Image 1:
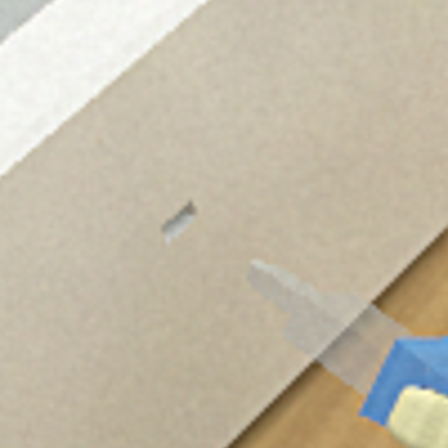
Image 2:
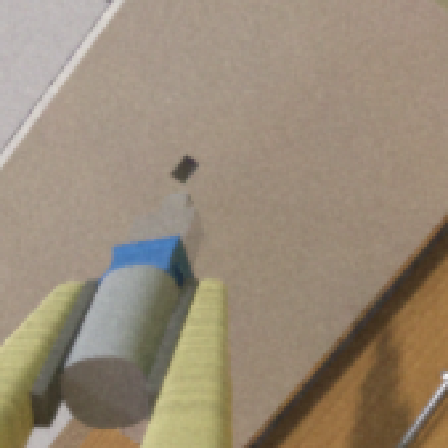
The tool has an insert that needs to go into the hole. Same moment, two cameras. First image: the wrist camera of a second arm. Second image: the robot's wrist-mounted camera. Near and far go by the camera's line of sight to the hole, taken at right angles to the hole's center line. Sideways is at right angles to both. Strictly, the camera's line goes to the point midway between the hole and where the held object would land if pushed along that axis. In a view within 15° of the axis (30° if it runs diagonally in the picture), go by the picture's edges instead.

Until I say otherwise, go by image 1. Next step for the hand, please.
Swing the insert's back end 6° toward the top of the picture, pivoting on its tip. Turn it 40° anticlockwise, as seen from its back end. Shift the insert 0.0006 m toward the top of the picture and 0.0009 m toward the viewer. Then push it straight in.
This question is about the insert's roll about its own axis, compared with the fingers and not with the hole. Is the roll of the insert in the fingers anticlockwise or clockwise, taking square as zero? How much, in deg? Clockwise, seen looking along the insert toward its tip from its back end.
11° anticlockwise
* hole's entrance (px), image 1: (179, 221)
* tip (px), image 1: (255, 269)
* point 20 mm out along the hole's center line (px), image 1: (315, 295)
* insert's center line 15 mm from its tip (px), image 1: (351, 337)
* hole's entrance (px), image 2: (185, 169)
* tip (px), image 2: (180, 196)
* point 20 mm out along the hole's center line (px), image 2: (166, 213)
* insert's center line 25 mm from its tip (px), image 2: (152, 271)
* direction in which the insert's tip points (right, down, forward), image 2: [0.03, -0.44, 0.90]
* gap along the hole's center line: 0.0112 m
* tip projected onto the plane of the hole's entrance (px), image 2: (190, 172)
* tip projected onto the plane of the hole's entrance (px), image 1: (180, 228)
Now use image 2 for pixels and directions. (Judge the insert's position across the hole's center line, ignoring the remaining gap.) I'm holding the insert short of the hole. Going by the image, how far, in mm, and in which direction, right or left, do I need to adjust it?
1.1 mm, left
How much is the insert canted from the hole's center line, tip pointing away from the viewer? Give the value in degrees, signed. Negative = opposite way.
-6
